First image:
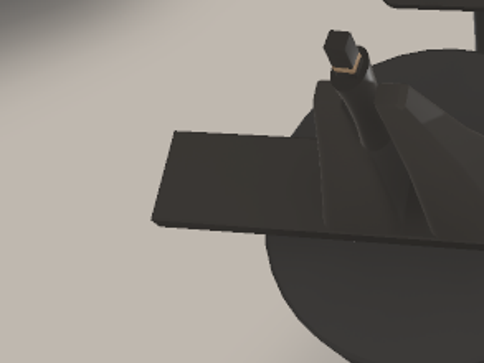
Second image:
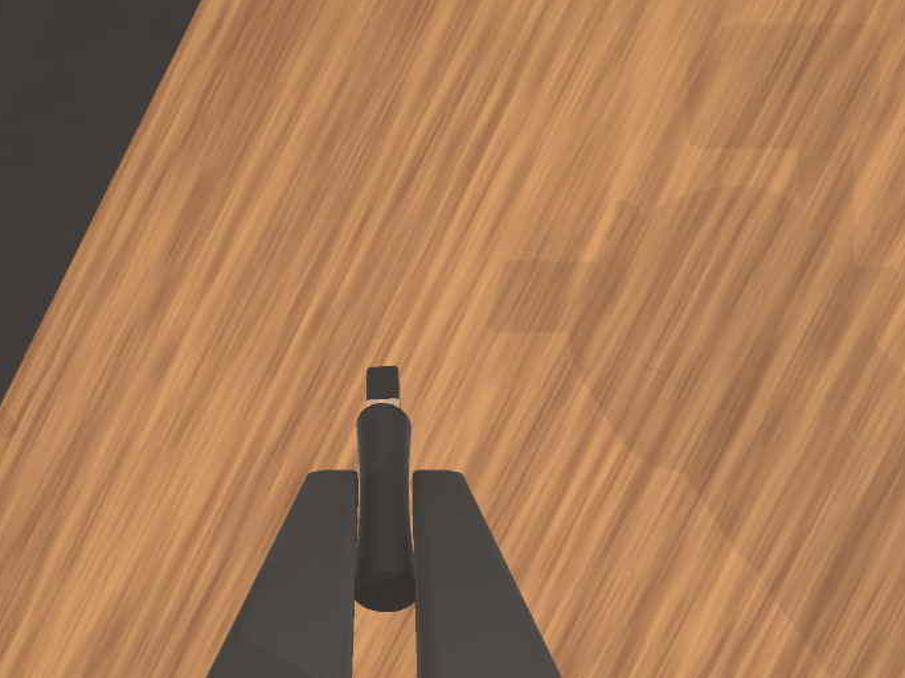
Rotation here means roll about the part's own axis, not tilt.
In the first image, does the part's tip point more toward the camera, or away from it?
toward
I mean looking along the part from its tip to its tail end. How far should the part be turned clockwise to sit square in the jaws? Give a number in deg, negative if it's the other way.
-5
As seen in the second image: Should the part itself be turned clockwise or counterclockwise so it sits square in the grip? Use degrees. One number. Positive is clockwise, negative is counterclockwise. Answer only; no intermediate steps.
5
